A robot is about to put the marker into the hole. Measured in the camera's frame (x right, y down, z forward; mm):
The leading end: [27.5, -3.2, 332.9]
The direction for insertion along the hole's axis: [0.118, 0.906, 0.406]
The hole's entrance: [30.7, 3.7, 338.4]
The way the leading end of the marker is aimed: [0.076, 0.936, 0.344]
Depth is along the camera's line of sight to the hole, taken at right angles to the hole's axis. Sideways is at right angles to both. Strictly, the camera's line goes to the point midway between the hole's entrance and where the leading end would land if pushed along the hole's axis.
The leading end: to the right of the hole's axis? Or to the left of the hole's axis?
left
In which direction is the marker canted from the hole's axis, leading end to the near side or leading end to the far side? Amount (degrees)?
4.0° to the near side
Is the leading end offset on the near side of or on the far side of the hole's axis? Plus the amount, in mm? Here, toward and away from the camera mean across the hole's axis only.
2 mm to the near side
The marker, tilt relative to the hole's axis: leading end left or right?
left
